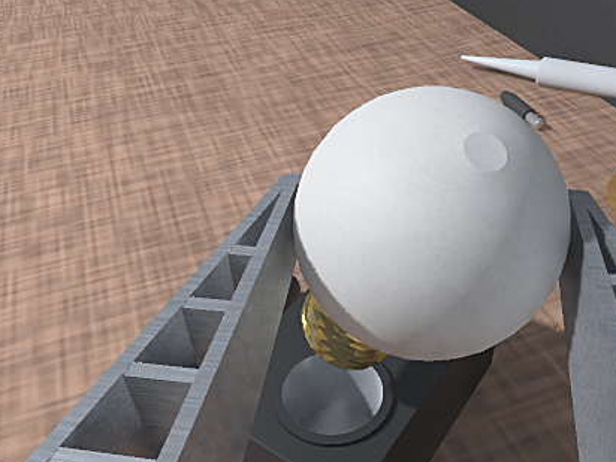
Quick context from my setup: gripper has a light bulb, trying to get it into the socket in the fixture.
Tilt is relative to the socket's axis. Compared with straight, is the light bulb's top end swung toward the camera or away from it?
The top end is swung toward the camera.
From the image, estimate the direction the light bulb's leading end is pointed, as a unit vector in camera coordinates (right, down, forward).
[-0.21, 0.40, 0.89]
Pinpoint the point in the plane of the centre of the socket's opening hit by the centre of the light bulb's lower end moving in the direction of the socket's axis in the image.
[351, 367]
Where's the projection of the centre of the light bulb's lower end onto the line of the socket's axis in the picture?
[329, 346]
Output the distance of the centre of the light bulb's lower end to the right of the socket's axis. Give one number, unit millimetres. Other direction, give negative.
5.4
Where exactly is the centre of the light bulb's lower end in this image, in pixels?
[349, 322]
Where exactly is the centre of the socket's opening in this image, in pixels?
[332, 390]
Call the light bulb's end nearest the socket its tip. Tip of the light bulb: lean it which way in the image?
Right
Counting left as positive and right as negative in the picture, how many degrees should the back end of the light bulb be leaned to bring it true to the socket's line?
14°
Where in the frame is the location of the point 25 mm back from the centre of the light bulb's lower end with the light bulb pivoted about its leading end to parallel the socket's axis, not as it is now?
[347, 247]
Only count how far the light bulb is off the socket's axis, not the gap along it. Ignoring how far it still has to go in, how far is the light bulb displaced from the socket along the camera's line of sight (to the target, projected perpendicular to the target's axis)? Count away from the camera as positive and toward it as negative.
+7.6 mm
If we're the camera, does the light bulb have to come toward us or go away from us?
toward us
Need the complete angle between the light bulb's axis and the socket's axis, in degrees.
29°
